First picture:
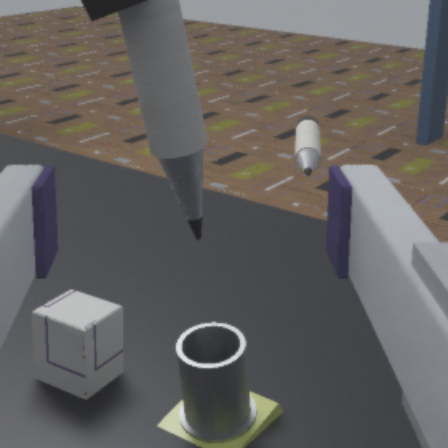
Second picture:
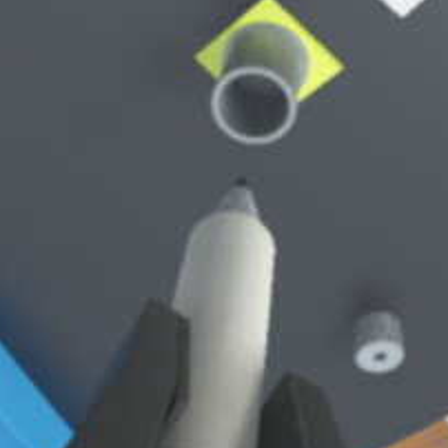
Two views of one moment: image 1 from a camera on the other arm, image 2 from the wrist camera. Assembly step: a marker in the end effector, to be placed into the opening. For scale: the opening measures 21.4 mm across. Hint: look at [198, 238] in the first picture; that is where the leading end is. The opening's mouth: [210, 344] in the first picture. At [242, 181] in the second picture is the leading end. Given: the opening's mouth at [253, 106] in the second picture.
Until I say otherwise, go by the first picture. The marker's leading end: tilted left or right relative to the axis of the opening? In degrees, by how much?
right, 6°
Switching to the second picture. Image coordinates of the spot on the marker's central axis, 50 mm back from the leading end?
[224, 285]
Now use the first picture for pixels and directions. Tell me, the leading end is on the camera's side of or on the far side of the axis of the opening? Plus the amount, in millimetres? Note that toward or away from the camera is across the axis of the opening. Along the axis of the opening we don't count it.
far side, 2.0 mm
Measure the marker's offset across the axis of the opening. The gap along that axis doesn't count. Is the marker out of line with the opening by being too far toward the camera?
No
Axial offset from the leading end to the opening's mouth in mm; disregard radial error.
43.7 mm
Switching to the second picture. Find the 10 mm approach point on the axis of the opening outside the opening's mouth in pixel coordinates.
[249, 121]
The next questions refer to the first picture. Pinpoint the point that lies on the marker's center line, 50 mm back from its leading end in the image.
[169, 103]
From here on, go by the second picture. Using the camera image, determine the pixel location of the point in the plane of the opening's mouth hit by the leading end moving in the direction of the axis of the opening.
[260, 106]
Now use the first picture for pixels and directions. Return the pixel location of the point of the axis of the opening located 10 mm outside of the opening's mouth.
[208, 322]
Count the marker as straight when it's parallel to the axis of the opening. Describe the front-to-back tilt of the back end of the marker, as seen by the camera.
Leaning away from the camera
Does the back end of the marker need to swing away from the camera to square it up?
No
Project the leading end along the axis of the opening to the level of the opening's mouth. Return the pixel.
[209, 340]
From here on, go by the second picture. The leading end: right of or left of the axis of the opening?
right
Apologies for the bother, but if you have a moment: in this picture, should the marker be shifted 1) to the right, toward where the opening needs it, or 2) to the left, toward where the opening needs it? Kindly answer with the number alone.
2
